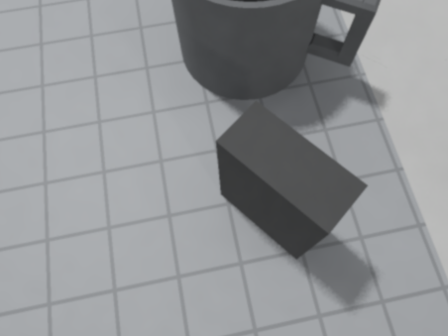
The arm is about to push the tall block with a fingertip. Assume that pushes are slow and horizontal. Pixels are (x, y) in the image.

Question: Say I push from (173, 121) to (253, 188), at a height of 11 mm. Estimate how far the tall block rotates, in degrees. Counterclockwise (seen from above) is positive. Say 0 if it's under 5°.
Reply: 0
